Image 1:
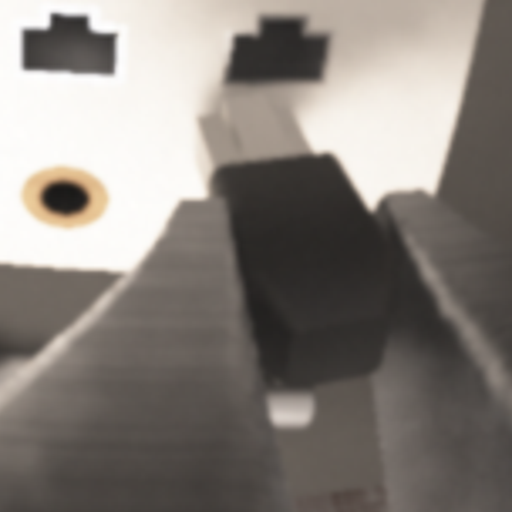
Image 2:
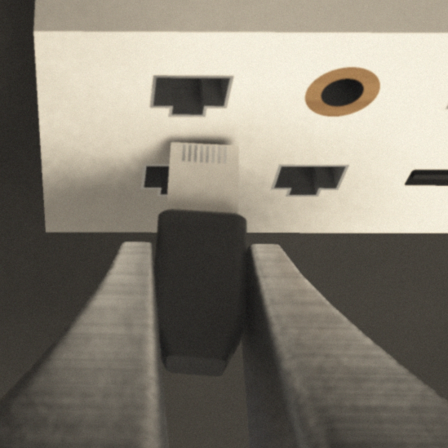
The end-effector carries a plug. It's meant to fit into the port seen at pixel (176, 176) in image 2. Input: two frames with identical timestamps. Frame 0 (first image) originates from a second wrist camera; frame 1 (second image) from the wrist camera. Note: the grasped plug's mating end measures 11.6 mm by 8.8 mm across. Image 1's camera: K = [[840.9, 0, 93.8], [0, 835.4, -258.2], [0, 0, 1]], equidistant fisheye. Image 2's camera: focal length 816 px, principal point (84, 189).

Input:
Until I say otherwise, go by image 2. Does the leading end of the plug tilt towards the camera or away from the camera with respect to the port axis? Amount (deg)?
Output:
Towards, 4°

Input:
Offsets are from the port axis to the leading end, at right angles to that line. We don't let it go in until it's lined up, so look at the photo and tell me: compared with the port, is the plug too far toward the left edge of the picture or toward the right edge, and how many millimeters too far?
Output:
Toward the right edge, 5.2 mm

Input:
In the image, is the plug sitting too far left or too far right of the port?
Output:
Right
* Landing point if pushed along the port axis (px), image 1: (239, 123)
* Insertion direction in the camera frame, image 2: [0.00, -0.81, 0.58]
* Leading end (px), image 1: (240, 132)
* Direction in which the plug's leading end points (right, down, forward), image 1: [-0.06, -0.09, 0.99]

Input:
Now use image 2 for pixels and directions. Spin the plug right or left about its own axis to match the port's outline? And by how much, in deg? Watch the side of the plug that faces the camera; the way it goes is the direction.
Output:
Right, 4°

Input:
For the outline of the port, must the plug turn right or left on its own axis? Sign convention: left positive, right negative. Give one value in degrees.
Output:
-4
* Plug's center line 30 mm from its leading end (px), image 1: (310, 291)
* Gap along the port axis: 2.1 mm
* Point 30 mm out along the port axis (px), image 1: (325, 224)
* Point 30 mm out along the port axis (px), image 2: (188, 323)
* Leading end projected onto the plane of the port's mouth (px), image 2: (202, 144)
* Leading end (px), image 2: (203, 153)
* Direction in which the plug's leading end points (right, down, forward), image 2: [0.11, -0.85, 0.51]

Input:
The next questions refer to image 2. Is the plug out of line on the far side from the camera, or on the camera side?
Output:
On the camera side, 8.9 mm.
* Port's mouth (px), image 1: (277, 58)

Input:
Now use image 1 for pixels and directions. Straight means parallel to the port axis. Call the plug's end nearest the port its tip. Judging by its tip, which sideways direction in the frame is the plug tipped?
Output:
Left

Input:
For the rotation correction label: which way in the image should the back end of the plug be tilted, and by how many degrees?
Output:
Left, 7°
